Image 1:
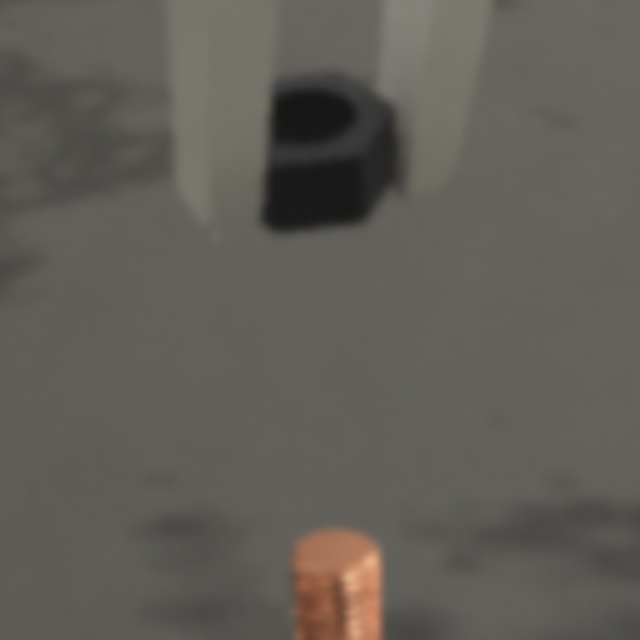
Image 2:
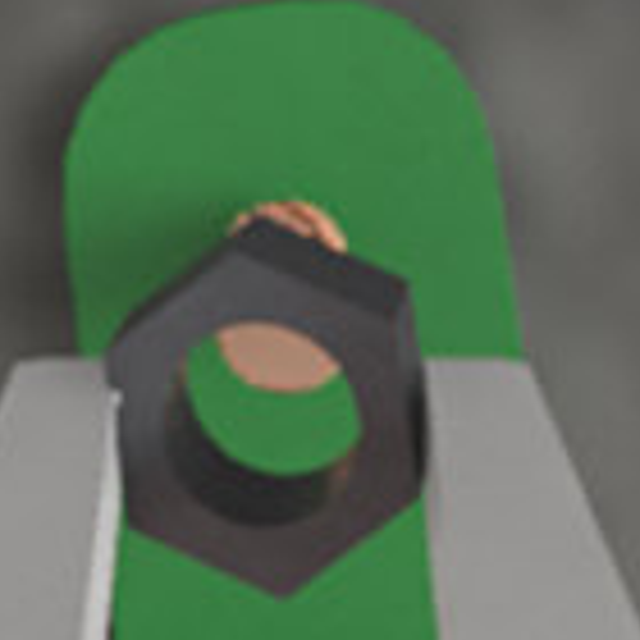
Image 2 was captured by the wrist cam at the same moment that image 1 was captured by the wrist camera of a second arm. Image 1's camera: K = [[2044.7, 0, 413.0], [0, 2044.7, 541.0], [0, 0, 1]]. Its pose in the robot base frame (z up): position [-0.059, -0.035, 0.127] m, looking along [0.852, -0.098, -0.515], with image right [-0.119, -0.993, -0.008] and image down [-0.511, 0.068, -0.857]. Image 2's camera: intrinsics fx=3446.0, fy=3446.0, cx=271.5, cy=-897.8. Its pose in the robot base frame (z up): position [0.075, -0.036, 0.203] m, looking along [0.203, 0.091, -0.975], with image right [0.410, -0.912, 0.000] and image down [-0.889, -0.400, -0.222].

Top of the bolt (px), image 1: (334, 550)
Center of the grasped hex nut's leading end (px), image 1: (311, 187)
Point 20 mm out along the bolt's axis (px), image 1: (326, 278)
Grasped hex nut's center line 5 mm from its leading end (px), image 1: (305, 118)
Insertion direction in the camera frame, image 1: [0.01, 0.86, 0.52]
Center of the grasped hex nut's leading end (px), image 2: (281, 375)
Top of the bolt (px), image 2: (285, 319)
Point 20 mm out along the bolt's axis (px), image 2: (287, 388)
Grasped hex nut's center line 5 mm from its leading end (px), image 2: (259, 425)
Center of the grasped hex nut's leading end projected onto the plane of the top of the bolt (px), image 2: (280, 289)
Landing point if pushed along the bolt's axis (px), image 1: (324, 543)
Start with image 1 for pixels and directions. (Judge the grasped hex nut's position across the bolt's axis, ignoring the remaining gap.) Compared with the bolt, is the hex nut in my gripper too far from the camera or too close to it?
It's too far from the camera.
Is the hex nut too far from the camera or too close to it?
Too far from the camera, by 1 mm.
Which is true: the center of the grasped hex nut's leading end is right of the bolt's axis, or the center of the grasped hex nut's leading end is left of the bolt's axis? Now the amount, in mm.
Left, 1 mm
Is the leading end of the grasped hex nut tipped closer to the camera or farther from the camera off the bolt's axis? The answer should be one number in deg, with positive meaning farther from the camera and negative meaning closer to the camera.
+13
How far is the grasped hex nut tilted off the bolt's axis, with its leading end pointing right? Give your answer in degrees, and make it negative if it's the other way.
+3
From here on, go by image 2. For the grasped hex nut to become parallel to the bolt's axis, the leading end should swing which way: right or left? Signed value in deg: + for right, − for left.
-8
